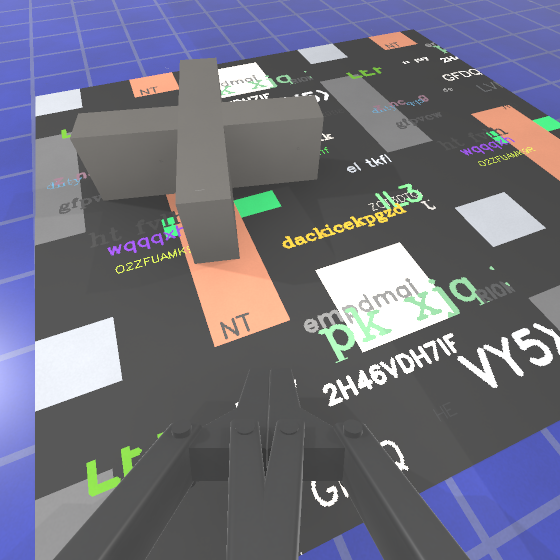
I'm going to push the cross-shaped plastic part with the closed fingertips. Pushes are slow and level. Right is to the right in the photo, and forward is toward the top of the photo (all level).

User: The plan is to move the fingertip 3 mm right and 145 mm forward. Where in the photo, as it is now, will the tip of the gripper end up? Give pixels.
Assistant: (279, 128)

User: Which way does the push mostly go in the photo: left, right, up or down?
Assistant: up

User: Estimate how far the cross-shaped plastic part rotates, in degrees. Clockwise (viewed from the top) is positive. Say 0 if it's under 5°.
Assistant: -24

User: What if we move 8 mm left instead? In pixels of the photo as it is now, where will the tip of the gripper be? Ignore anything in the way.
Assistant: (246, 381)

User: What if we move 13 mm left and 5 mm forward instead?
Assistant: (232, 366)
